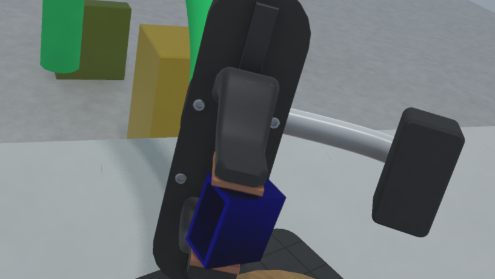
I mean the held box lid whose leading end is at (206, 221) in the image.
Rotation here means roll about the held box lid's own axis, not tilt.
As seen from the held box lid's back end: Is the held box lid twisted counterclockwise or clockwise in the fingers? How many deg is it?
4° counterclockwise
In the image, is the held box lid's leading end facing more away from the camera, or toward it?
Toward
